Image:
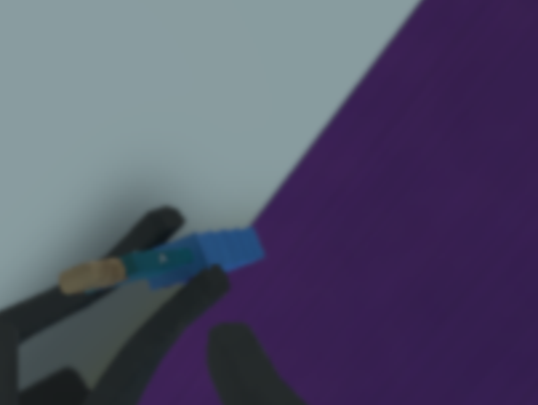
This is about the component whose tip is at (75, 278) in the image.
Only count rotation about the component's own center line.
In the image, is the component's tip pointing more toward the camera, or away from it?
Toward

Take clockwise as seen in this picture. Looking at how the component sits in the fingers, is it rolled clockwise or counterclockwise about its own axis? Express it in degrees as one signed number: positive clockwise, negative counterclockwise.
16

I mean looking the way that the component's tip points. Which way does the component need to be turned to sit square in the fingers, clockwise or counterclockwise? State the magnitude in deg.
16 degrees clockwise

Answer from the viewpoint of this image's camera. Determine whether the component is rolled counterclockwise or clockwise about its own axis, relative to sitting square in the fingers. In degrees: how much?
16 degrees clockwise

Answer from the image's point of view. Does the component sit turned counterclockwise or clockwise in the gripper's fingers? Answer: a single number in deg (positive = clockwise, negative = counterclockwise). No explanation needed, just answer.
16
